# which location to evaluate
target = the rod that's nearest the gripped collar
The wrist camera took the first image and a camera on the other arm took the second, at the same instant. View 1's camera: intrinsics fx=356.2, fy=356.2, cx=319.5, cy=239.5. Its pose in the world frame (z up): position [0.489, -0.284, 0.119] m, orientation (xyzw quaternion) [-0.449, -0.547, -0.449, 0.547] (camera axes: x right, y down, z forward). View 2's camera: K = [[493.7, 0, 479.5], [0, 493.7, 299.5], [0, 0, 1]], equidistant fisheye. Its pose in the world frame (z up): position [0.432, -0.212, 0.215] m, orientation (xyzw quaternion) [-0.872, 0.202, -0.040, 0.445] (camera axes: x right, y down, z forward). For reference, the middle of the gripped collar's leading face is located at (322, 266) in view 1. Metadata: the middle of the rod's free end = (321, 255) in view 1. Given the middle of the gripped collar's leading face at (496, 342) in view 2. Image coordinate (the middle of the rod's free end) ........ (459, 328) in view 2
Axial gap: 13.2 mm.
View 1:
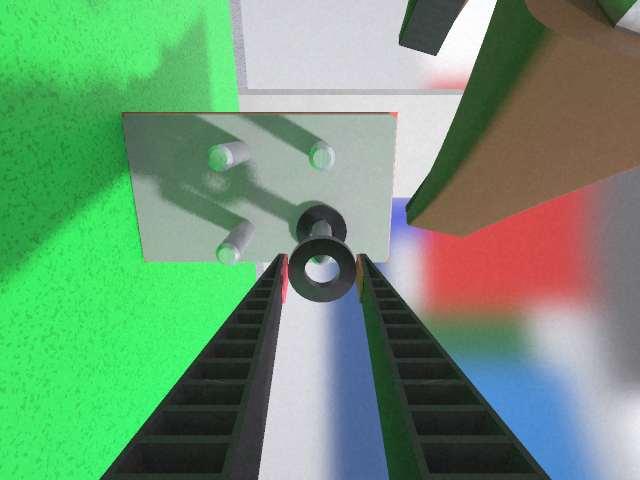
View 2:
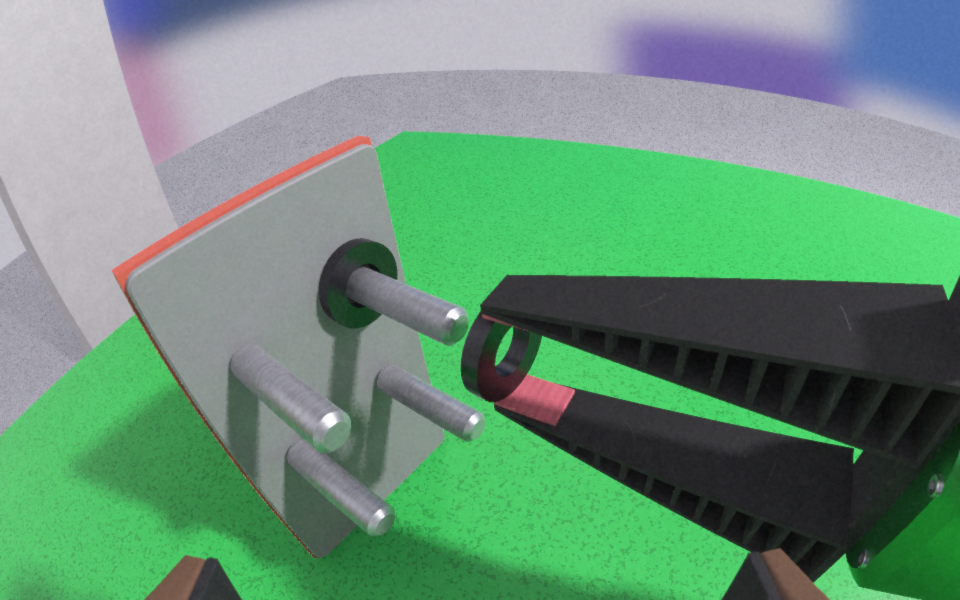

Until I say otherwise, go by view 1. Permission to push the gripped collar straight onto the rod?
Yes. It's lined up and straight, so guide it straight on.
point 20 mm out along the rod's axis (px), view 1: (322, 270)
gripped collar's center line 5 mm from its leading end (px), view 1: (322, 270)
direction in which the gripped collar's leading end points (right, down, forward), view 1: [0.00, -0.30, 0.95]
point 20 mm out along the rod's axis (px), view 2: (514, 353)
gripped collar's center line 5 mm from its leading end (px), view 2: (510, 349)
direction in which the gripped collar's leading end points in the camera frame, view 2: [-0.78, -0.31, 0.54]
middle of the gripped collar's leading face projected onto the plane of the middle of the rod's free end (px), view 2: (461, 327)
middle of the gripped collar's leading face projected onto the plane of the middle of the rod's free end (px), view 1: (321, 257)
